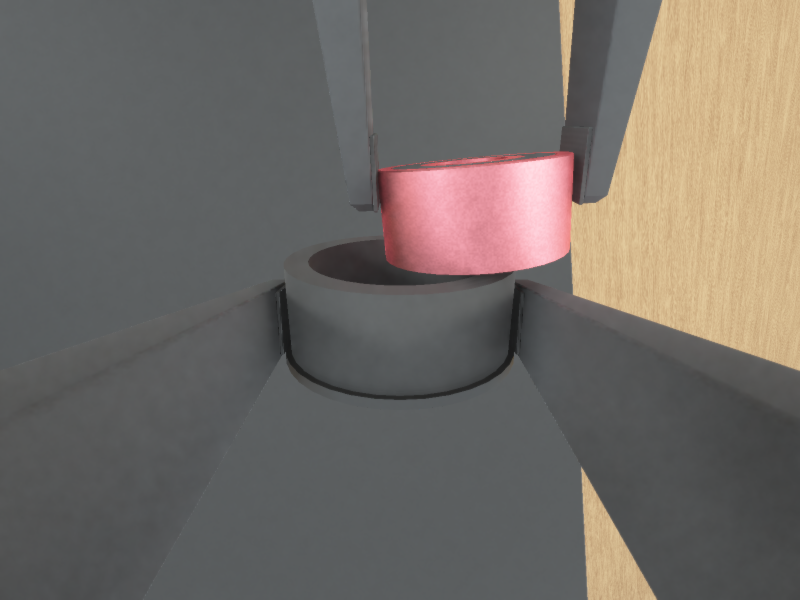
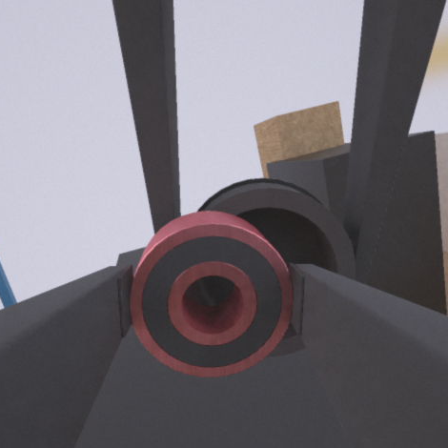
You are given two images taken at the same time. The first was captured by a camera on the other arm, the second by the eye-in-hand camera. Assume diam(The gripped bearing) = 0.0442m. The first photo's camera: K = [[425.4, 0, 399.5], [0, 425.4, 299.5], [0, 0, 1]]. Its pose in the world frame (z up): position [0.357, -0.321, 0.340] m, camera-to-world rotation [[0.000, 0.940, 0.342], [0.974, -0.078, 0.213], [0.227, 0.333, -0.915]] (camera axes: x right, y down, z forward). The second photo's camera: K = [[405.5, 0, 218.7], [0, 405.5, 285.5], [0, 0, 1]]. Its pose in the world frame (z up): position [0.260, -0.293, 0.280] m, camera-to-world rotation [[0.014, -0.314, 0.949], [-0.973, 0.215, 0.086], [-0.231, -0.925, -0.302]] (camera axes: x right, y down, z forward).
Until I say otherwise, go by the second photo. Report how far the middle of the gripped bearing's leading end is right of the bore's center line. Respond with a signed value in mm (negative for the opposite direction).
-18
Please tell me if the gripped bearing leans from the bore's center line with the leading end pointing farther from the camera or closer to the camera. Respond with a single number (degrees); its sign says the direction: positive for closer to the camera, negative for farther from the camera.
1
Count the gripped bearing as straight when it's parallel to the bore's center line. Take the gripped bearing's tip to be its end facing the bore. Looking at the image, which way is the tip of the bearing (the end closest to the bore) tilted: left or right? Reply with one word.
left
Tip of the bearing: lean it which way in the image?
Right
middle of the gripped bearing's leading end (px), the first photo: [474, 248]
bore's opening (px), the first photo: [400, 257]
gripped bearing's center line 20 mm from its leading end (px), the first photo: [471, 164]
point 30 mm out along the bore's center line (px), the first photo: [400, 128]
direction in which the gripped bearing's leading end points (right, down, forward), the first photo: [0.09, 0.94, 0.33]
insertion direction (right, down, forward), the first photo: [0.00, 0.94, 0.34]
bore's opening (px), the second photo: [266, 278]
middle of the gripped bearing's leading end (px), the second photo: [208, 281]
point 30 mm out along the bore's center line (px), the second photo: [278, 314]
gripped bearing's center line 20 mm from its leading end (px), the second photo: [212, 304]
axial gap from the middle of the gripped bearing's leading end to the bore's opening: 2 mm
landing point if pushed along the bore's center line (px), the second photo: [208, 279]
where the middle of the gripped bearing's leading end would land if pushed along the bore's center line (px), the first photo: [473, 257]
